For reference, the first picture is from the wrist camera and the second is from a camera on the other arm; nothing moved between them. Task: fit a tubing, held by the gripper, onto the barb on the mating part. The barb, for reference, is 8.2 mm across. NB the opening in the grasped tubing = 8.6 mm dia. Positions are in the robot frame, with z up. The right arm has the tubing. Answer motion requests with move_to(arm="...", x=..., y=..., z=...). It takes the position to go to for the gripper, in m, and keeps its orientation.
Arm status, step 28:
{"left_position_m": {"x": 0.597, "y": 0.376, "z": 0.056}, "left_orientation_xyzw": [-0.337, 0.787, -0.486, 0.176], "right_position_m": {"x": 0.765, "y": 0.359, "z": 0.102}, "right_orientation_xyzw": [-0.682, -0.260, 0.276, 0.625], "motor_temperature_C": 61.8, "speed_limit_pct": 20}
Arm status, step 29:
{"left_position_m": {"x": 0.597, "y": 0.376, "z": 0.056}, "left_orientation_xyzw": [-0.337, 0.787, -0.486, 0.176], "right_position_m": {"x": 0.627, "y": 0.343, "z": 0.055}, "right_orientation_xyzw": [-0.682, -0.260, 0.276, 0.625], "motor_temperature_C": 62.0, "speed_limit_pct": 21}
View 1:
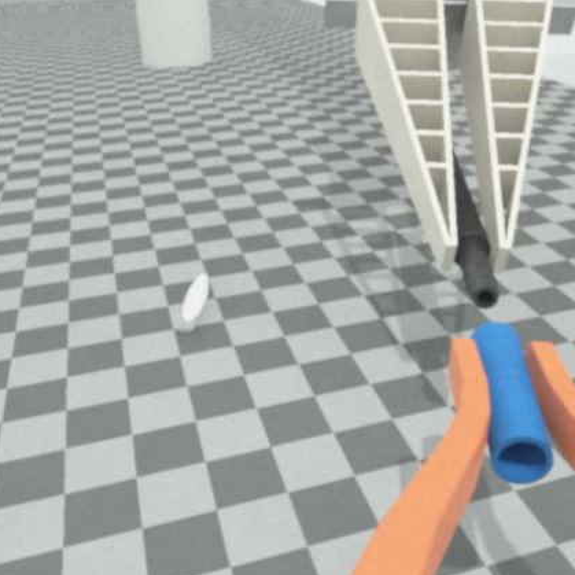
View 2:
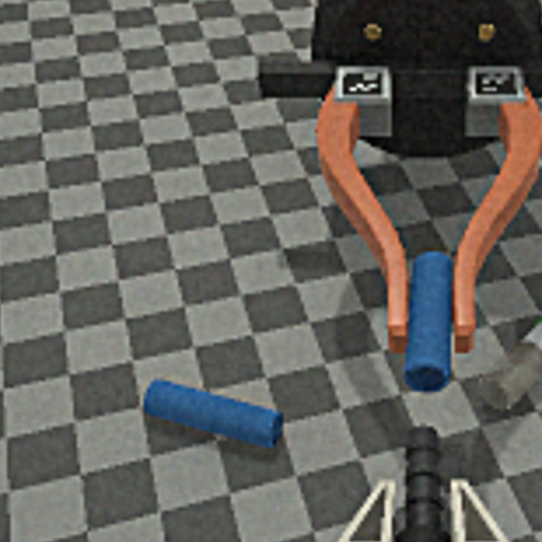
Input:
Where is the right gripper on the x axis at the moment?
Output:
0.627 m

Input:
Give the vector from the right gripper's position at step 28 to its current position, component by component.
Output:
{"x": -0.138, "y": -0.016, "z": -0.047}
